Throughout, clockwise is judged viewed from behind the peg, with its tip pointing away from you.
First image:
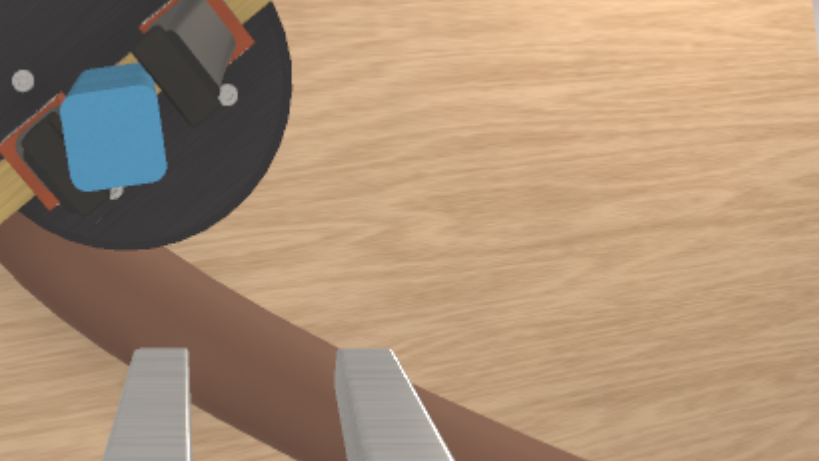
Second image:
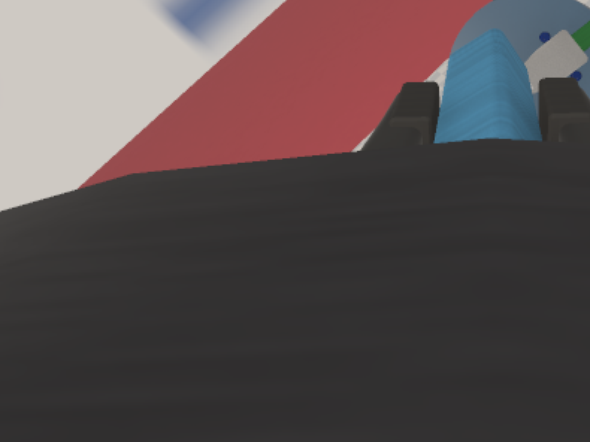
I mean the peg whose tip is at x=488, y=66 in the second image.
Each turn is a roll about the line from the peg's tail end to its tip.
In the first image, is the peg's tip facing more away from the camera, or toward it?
toward
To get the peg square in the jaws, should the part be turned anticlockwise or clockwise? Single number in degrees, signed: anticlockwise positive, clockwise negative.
-31
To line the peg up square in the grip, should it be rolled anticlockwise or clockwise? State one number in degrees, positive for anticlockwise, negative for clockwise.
-31
